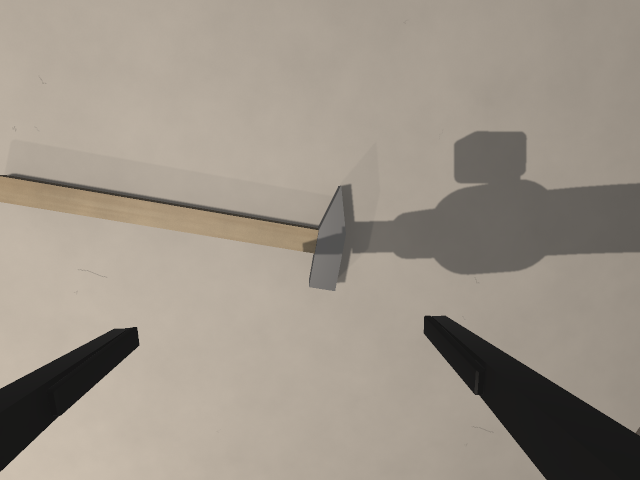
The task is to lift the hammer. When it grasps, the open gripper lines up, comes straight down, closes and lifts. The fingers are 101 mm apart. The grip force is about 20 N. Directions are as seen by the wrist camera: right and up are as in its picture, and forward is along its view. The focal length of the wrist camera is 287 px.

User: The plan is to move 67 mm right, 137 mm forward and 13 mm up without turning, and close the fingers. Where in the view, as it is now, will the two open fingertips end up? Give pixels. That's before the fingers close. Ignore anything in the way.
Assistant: (324, 264) and (444, 261)

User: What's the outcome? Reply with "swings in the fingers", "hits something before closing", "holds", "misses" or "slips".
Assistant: hits something before closing

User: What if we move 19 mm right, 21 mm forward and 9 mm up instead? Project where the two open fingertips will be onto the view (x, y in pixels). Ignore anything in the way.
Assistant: (216, 298) and (449, 290)

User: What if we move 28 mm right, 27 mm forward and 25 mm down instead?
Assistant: (239, 371) and (462, 361)

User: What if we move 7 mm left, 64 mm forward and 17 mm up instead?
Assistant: (197, 269) and (371, 263)

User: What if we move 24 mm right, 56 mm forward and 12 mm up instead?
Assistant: (247, 279) and (430, 273)

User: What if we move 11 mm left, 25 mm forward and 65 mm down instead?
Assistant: (150, 465) and (379, 452)

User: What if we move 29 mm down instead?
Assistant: (139, 419) and (423, 405)

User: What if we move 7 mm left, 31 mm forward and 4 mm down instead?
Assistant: (167, 322) and (386, 313)

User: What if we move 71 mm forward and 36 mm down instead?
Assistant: (214, 355) and (381, 348)
